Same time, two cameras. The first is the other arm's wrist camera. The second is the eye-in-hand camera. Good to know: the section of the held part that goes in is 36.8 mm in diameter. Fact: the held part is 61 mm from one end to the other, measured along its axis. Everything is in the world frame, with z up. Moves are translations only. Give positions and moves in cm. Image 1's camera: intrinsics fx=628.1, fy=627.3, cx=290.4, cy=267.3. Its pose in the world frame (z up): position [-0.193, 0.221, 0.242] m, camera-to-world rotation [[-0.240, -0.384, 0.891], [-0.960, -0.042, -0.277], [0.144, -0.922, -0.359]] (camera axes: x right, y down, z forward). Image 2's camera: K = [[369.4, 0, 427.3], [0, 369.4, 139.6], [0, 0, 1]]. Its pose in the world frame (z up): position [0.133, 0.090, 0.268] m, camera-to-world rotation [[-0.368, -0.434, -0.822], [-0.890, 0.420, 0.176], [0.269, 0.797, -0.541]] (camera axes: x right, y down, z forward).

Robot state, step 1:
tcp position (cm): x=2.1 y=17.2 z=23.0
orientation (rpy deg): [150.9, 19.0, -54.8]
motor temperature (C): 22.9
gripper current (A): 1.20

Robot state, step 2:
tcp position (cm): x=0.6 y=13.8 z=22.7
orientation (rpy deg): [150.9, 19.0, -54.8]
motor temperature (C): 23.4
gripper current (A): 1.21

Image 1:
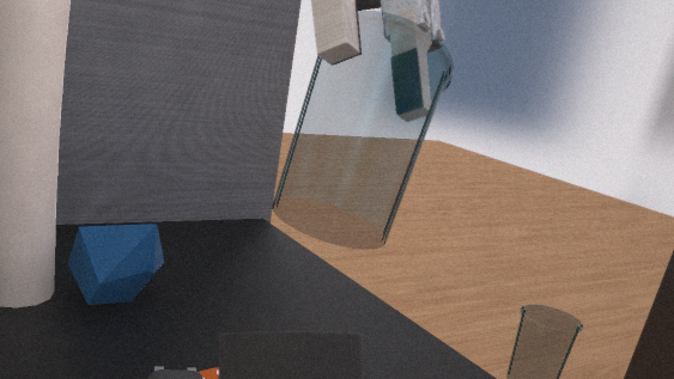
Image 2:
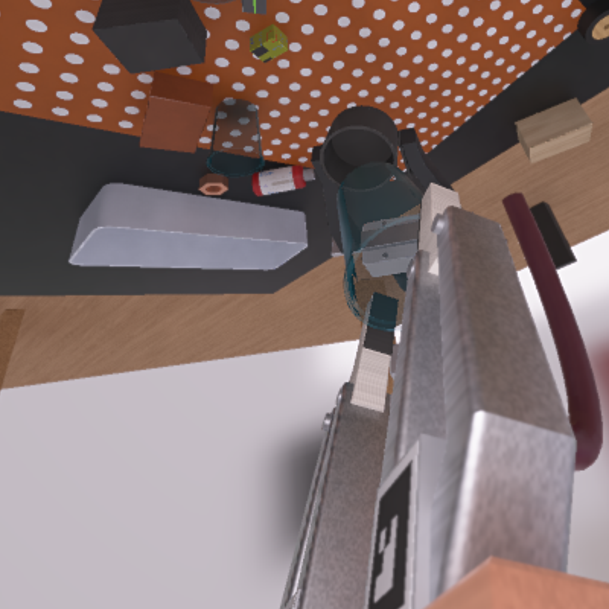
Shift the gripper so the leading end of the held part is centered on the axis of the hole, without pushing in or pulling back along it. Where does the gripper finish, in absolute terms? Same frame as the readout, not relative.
x=1.2 y=14.8 z=22.4
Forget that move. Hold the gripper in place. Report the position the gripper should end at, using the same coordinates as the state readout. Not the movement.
x=0.6 y=13.8 z=22.7
